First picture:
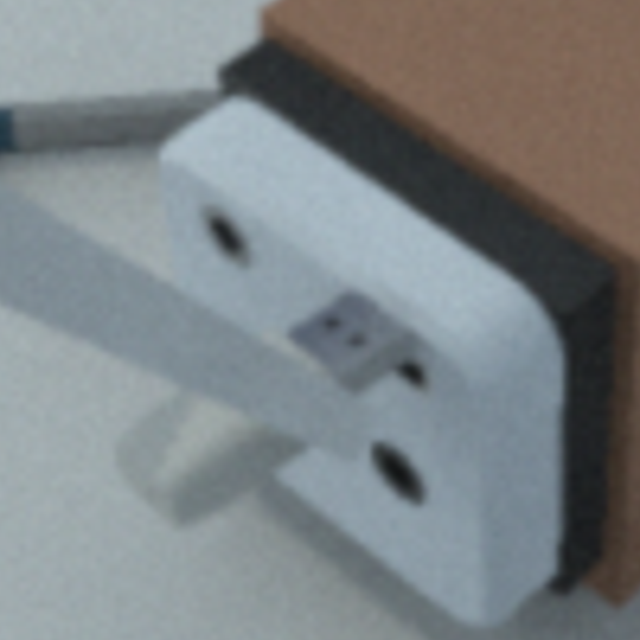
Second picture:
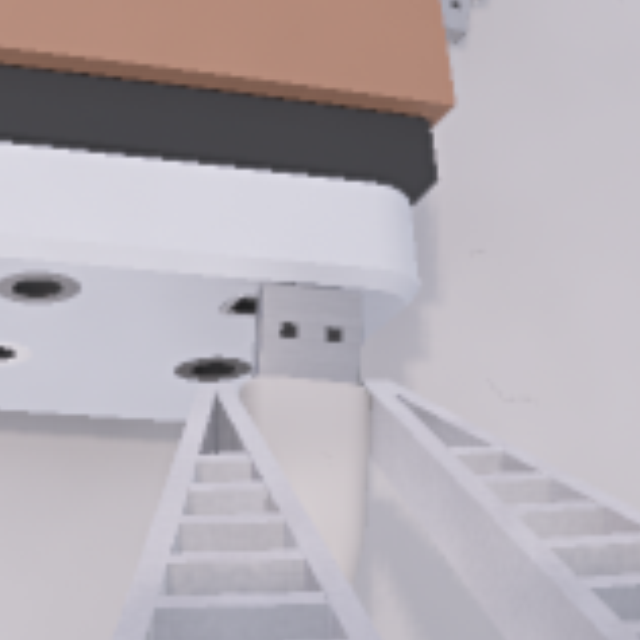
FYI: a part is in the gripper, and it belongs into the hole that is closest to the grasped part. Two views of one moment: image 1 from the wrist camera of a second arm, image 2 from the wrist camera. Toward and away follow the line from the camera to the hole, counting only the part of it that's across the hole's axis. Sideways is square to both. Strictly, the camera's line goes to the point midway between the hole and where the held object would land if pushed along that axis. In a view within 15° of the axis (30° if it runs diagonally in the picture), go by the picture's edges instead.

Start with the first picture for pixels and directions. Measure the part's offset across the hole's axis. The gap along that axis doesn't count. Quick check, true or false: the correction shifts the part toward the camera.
False

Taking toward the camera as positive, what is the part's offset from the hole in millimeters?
6.9 mm
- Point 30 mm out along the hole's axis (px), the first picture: [211, 498]
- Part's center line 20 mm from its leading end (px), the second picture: [300, 457]
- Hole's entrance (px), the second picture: [281, 308]
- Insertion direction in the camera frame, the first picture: [0.66, -0.54, 0.52]

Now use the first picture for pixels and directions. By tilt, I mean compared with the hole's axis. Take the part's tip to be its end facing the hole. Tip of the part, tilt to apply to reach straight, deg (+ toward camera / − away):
-6°

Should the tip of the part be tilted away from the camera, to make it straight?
Yes

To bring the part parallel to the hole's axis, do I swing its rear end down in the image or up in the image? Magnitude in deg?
Down, 3°
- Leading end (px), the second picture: [310, 292]
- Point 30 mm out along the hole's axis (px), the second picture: [294, 549]
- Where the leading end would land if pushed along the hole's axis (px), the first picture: [390, 316]
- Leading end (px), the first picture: [385, 320]
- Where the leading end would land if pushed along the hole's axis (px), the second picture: [309, 285]
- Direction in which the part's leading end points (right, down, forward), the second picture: [0.12, -0.91, 0.39]
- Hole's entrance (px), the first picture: [390, 355]
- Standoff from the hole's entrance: 0.9 mm

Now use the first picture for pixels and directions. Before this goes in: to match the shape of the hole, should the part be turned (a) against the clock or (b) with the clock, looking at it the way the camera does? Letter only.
b

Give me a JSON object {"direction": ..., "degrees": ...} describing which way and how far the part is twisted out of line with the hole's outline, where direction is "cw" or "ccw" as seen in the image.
{"direction": "ccw", "degrees": 13}

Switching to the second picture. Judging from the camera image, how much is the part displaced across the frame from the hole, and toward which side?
3.6 mm toward the right

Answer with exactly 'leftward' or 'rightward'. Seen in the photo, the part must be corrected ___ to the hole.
leftward

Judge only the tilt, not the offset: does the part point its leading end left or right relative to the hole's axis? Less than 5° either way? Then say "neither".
Right

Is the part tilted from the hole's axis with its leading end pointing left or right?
Right
